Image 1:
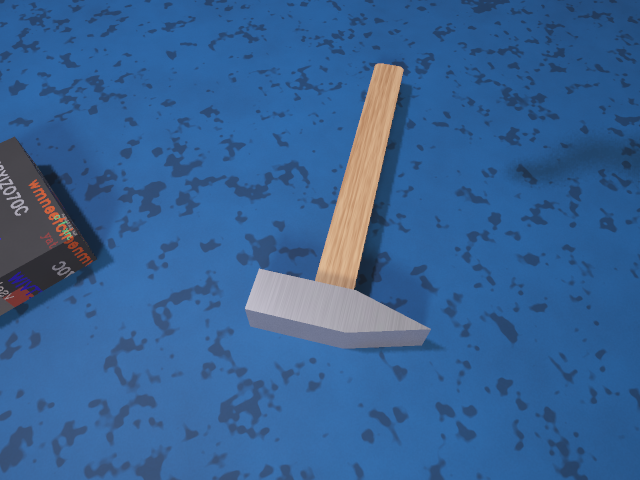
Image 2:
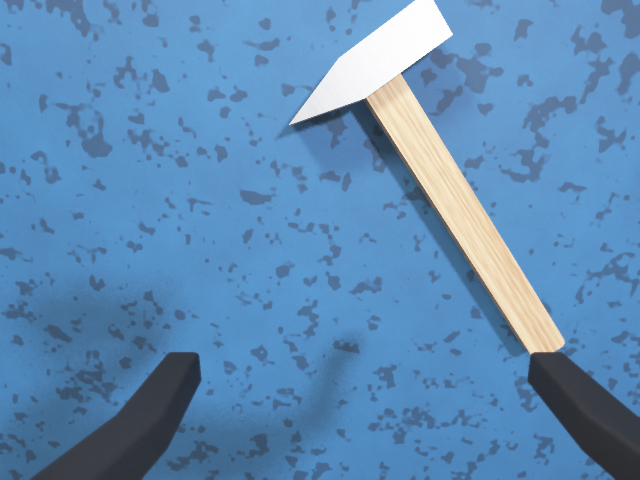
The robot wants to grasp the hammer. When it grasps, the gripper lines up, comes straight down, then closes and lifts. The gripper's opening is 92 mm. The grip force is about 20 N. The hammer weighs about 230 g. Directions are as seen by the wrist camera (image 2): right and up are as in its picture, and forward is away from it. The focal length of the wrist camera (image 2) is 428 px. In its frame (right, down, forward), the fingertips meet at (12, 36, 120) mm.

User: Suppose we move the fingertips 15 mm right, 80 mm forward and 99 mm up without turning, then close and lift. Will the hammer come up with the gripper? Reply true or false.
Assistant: true

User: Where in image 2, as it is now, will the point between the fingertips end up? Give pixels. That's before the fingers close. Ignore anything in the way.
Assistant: (379, 105)

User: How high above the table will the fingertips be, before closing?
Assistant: 12 mm

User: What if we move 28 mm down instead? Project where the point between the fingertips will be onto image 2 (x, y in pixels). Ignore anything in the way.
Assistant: (363, 467)

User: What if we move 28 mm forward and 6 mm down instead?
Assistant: (355, 360)

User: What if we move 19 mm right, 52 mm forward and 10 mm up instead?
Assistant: (397, 303)

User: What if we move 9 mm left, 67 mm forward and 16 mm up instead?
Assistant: (328, 285)

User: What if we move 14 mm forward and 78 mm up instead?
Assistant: (359, 105)

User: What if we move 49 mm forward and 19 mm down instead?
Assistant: (350, 378)
